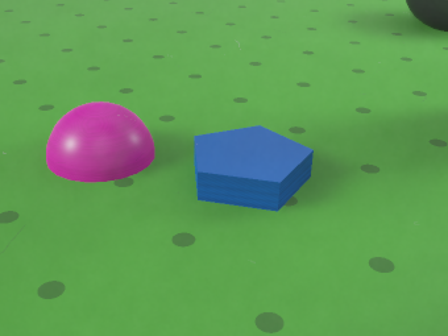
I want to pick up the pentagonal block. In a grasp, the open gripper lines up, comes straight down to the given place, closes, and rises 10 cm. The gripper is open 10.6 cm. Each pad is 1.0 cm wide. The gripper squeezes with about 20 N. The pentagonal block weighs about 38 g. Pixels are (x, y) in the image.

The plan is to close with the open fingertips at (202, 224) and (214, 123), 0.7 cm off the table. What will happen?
It's held firmly, and lifts cleanly.
